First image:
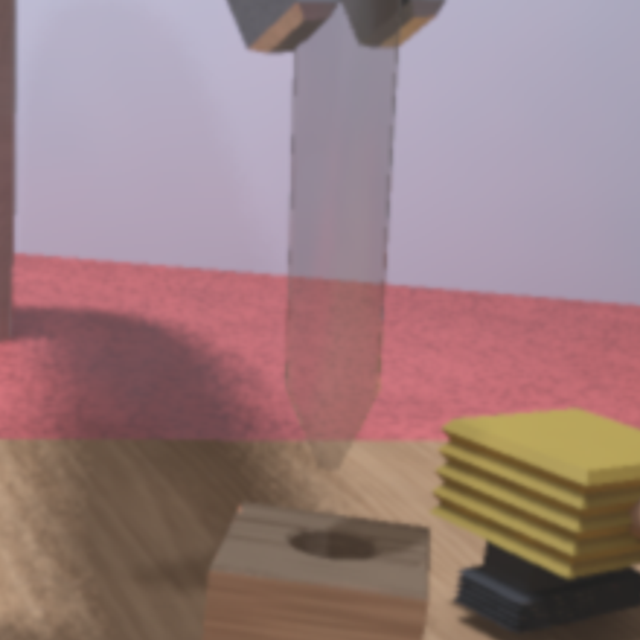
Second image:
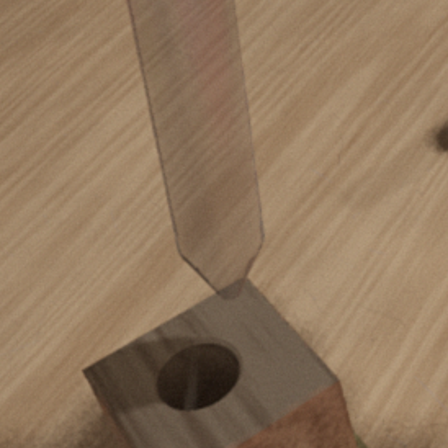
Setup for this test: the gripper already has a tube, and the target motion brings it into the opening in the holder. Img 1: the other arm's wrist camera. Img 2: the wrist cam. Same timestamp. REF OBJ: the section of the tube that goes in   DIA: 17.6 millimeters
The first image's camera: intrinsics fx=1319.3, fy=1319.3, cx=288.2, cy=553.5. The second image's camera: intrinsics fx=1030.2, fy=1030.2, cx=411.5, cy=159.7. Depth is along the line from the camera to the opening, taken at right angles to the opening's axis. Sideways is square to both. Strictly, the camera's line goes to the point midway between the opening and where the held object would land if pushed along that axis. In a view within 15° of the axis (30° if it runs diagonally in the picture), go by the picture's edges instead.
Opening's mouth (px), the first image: (334, 542)
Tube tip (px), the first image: (329, 466)
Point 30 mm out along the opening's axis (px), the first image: (352, 400)
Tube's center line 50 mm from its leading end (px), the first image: (339, 201)
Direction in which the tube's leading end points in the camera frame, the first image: [-0.03, 0.91, 0.42]
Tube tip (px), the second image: (229, 292)
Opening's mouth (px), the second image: (197, 373)
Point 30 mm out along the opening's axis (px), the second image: (160, 279)
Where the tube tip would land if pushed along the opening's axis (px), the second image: (249, 351)
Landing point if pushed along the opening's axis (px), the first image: (317, 560)
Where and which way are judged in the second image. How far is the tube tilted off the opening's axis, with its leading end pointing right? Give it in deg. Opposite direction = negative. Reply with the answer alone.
-6.1
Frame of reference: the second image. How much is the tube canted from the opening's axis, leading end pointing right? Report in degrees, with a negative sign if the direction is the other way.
-6.1
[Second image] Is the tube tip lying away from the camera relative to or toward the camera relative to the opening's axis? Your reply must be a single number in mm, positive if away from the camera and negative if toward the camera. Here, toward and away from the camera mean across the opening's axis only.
0.3
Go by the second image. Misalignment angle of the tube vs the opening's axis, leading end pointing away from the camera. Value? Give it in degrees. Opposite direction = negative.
2.7
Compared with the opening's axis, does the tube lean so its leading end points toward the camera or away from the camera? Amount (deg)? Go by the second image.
Away, 2.7°
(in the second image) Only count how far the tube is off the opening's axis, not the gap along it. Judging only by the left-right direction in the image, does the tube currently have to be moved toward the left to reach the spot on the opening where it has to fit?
Yes
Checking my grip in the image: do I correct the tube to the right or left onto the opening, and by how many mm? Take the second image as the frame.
Left, 12.3 mm
